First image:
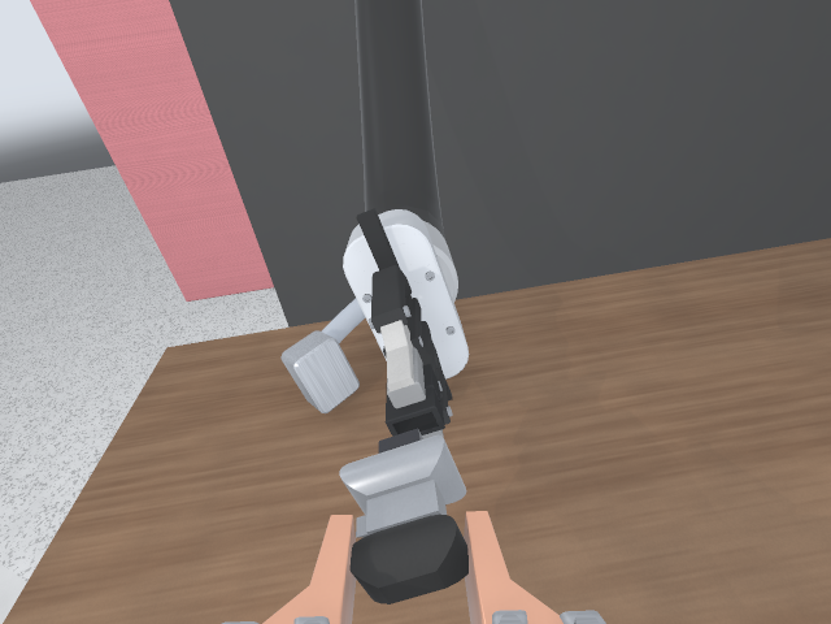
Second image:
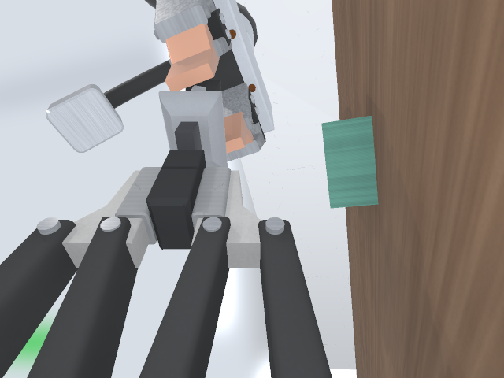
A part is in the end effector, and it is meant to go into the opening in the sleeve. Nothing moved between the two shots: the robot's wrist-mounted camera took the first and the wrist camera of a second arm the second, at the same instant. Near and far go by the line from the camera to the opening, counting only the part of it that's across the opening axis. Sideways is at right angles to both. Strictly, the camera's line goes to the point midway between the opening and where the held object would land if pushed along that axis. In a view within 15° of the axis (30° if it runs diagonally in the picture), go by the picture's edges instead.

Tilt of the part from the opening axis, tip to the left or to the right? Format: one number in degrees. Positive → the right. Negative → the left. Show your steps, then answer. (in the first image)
Tip at (401, 440)
30 mm back along its center line: (407, 523)
If it were straight, that would be at (403, 521)
The difference has a component of 4.7 px to the right
At about 3.68 px/mm, that's 4.7 / 3.68 = 1.3 mm
Its back end leans asin(1.3 / 30) = 2° that way, so its tip points to the left
So: -2
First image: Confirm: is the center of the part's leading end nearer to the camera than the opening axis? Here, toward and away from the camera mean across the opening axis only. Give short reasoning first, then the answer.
The first image: tip at (401, 440), opening at (415, 425)
The second image: tip at (186, 151), opening at (190, 173)
Let g be the gap along the axis, d the offset away from the first image's camera, and s the offset to the right in the first image
s ≈ -4.9 mm
In the first image it looks 4.6 mm out along the axis: 0.68 g + 0.73 d + 0.02 s = 4.6
In the second image it looks -3.8 mm across the axis (right is positive): 0.75 d + 0.66 s = -3.8
Solving: g = 7.7 mm, d = -0.8 mm
So: yes
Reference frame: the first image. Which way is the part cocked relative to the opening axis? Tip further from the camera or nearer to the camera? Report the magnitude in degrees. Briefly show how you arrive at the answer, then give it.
Tip at (401, 440)
30 mm back along its center line: (407, 523)
If it were straight, that would be at (403, 521)
The difference has a component of 1.6 px further from the camera
At about 2.42 px/mm, that's 1.6 / 2.42 = 0.7 mm
Its back end leans asin(0.7 / 30) = 1° that way, so its tip points nearer to the camera
So: nearer, 1°
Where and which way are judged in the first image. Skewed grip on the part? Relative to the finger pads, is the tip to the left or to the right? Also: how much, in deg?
left, 3°
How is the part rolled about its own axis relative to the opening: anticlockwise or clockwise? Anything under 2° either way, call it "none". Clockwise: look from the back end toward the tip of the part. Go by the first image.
none
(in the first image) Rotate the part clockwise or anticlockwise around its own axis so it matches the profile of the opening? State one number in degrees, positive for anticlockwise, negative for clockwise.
1
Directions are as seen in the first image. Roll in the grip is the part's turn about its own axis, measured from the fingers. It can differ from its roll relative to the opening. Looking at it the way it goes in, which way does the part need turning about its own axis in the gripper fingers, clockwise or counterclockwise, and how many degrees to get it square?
19° clockwise
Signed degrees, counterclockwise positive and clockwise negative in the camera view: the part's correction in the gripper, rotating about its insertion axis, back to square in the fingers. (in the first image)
-19°
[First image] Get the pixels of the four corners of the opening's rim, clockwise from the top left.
(392, 424), (431, 412), (438, 426), (399, 438)
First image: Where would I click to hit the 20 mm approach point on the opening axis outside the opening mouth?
(418, 471)
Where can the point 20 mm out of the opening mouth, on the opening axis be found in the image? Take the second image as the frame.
(199, 145)
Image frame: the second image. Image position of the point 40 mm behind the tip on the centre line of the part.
(206, 111)
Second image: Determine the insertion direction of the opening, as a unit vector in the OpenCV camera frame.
[0.00, 0.61, -0.80]
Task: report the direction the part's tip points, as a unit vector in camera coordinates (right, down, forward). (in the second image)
[-0.03, 0.58, -0.82]
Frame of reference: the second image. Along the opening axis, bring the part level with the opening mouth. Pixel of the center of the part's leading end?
(182, 162)
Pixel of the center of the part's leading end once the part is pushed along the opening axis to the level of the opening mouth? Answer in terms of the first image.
(401, 424)
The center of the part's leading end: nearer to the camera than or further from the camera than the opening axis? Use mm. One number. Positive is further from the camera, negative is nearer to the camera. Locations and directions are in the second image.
-3.0
